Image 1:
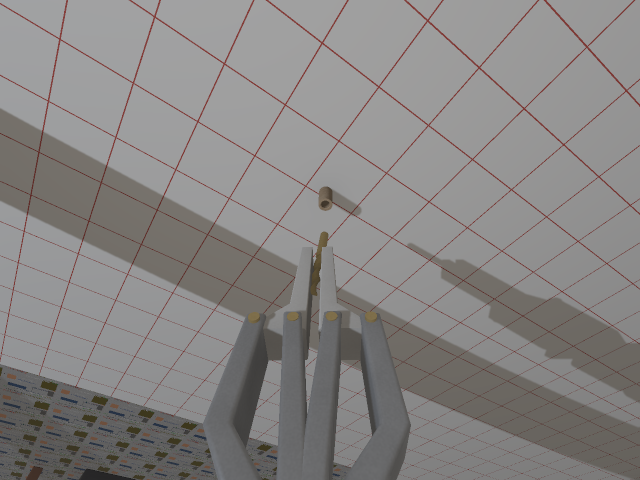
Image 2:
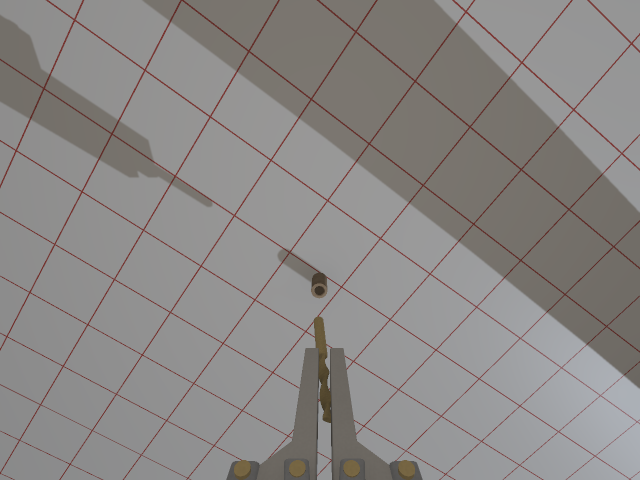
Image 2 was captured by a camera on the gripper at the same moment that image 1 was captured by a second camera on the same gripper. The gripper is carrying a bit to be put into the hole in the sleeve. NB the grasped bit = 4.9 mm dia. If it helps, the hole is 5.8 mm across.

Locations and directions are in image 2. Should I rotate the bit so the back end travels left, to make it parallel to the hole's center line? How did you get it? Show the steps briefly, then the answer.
Leading end at (318, 319)
50 mm back along its center line: (326, 404)
If it were straight, that would be at (316, 390)
The difference has a component of 10.8 px right
At about 2.7 px/mm, that's 10.8 / 2.7 = 4.0 mm
Its back end leans asin(4.0 / 50) = 5° that way, so its leading end points left
So: Yes
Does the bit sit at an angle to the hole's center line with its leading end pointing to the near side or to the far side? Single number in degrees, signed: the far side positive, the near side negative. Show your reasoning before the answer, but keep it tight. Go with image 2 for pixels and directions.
If it were straight, the bit would be seen about 30° from end-on
It's seen about 39° from end-on
Its back end leans 39 - 30 = 9° to the far side, so its leading end points to the near side
So: -9
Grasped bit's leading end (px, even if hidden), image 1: (324, 234)
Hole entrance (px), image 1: (325, 204)
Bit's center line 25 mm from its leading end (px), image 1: (320, 256)
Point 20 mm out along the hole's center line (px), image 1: (325, 221)
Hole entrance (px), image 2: (319, 290)
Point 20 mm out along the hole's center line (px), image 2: (318, 307)
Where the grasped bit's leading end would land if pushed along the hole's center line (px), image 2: (319, 290)
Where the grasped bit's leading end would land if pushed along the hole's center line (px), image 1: (325, 204)
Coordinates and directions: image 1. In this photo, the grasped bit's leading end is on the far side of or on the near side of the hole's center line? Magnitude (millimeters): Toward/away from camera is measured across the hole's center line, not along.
0.1 mm to the far side
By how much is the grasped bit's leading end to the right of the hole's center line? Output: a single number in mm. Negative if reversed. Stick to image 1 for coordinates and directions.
-0.1
